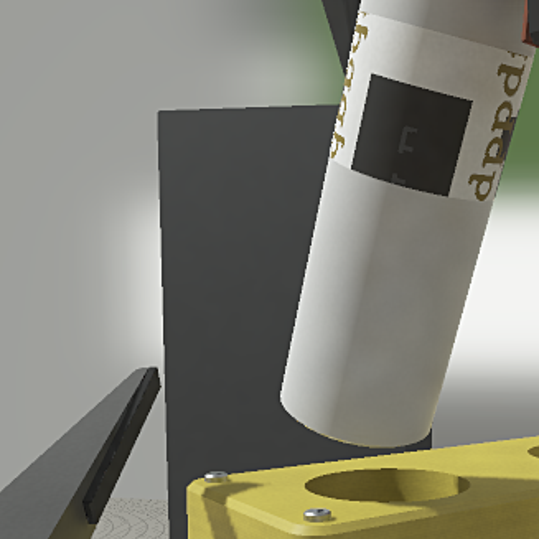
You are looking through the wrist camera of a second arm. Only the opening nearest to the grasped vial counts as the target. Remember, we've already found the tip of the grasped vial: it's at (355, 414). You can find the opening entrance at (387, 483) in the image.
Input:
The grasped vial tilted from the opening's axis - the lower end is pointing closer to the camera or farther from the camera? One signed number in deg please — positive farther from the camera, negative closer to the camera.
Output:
17
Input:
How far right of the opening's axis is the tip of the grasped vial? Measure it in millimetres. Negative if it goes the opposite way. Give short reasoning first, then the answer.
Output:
Lower end at (355, 414), opening at (387, 483)
Gap along the axis ≈ 13.7 mm
Pushed straight in, it lands at (355, 488)
Its miss has a component of 32.1 px left
Scale that way ≈ 5.39 px/mm
Offset = 32.1 / 5.39 = 6.0 mm
Final answer: -6.0
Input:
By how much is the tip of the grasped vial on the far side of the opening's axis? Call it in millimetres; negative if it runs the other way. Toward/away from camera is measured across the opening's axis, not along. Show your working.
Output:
Lower end at (355, 414), opening at (387, 483)
Gap along the axis ≈ 13.7 mm
Pushed straight in, it lands at (355, 488)
Its miss has a component of 4.8 px closer to the camera
Scale that way ≈ 1.11 px/mm
Offset = 4.8 / 1.11 = 4.3 mm
Final answer: -4.3
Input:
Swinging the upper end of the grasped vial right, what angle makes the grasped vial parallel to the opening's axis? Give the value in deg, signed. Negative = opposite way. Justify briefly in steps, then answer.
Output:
Lower end at (355, 414)
50 mm back along its center line: (421, 138)
If it were straight, that would be at (353, 132)
The difference has a component of 66.7 px right
At about 5.94 px/mm, that's 66.7 / 5.94 = 11.2 mm
Its upper end leans asin(11.2 / 50) = 13° that way, so its lower end points left
Final answer: -13
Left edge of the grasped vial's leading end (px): (287, 400)
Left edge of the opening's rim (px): (304, 484)
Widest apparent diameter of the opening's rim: 166 px
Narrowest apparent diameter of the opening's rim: 34 px
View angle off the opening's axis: 78°
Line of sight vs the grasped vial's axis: 66°
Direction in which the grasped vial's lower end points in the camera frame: [-0.24, 0.90, 0.37]
